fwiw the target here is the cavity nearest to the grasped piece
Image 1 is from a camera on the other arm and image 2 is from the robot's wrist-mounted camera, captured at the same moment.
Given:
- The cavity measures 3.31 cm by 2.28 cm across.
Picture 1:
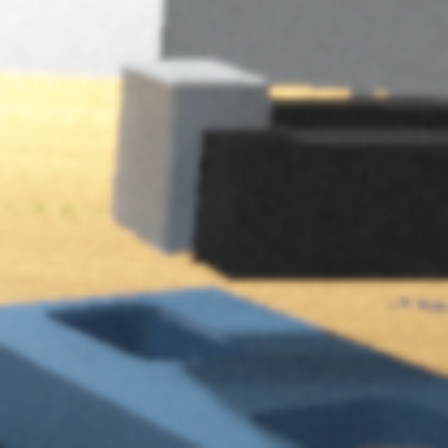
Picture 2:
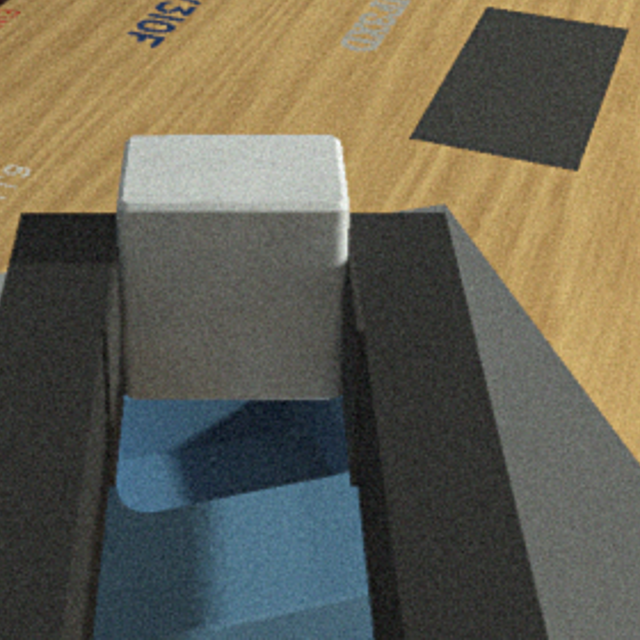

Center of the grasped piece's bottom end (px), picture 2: (233, 359)
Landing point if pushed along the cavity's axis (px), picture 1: (173, 328)
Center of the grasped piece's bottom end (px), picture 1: (180, 237)
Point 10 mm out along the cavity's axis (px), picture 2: (224, 371)
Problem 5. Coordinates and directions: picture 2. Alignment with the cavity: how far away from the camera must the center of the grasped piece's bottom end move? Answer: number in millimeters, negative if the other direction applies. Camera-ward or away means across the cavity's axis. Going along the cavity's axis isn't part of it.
+5.3
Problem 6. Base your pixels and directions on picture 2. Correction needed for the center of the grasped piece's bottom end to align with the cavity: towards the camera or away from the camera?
Away
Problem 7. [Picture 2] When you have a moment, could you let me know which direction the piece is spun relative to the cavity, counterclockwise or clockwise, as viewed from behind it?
Clockwise
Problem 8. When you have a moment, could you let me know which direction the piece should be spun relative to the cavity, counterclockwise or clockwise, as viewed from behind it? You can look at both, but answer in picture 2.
Counterclockwise
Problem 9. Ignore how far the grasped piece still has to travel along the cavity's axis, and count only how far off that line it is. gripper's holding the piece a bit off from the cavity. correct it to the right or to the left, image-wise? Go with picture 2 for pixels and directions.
to the left
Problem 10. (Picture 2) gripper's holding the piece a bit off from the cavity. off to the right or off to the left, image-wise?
to the right
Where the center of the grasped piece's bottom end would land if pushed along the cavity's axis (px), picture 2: (233, 455)
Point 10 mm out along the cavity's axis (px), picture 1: (151, 275)
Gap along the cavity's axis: 16.4 mm
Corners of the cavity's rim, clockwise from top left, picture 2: (94, 397), (311, 358), (362, 462), (125, 509)
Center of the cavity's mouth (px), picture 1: (147, 330)
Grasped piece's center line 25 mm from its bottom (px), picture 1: (192, 96)
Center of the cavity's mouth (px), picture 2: (224, 428)
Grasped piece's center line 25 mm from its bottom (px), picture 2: (232, 198)
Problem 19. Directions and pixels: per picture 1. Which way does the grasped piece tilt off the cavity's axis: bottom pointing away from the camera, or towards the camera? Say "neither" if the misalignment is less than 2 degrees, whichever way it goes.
neither
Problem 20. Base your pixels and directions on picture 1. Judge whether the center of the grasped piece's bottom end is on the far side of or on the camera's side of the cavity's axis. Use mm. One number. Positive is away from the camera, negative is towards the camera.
+3.2
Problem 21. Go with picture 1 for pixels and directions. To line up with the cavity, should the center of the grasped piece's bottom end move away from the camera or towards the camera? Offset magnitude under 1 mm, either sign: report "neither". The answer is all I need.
Towards
